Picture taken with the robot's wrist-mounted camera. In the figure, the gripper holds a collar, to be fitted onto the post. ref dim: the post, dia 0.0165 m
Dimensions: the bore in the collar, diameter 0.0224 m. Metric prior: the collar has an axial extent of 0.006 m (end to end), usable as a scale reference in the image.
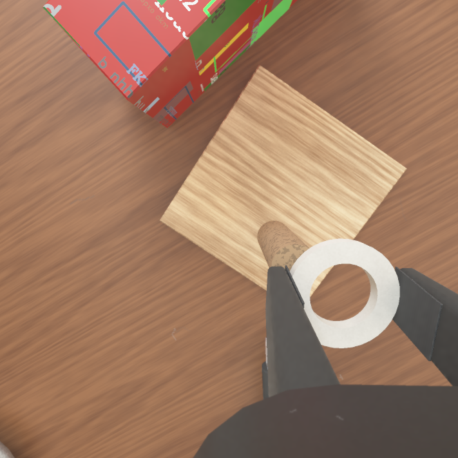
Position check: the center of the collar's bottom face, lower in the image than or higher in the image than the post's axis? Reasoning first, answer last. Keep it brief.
Leading end at [338, 290], post at [295, 267]
Gap along the axis ≈ 0.4 mm
Pushed straight on, it lands at [337, 290]
Its miss has a component of 22.2 px toward the bottom of the picture
Scale that way ≈ 2.78 px/mm
Offset = 22.2 / 2.78 = 8.0 mm
Answer: lower
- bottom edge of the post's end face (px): [294, 290]
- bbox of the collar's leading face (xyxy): [285, 238, 391, 340]
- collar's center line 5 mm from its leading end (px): [342, 295]
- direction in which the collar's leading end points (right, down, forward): [0.02, -0.17, 0.98]
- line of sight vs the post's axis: 18°
